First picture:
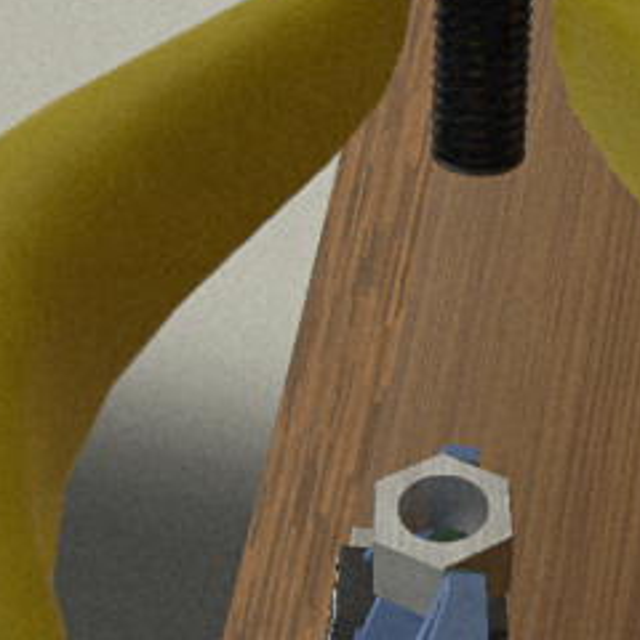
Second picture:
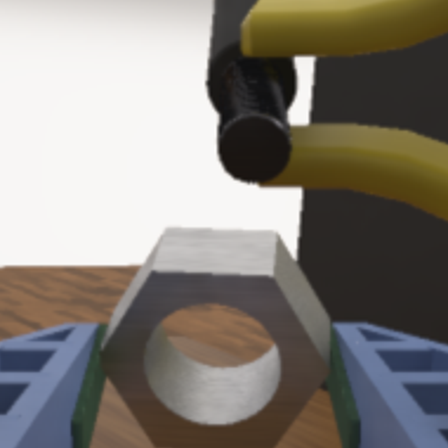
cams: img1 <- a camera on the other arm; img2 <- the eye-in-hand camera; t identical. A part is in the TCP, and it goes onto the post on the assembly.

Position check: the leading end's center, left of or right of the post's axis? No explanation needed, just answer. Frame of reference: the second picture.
left
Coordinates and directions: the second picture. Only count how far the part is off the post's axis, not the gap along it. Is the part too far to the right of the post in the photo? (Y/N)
N
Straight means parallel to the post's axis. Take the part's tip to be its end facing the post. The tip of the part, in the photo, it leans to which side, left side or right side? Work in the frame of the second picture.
right
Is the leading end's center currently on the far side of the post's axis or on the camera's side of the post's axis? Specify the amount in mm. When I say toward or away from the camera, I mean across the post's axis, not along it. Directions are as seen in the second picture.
2.6 mm to the camera's side
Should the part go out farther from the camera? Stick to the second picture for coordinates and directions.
Yes
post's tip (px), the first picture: (477, 156)
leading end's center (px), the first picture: (443, 507)
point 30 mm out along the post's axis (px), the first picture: (469, 361)
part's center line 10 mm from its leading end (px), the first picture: (441, 560)
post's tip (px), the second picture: (254, 150)
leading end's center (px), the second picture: (221, 313)
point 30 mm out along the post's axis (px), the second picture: (257, 229)
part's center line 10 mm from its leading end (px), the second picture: (212, 364)
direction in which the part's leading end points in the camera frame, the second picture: [0.09, -0.36, 0.93]
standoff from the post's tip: 57.1 mm
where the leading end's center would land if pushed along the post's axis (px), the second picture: (227, 133)
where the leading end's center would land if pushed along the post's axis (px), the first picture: (455, 141)
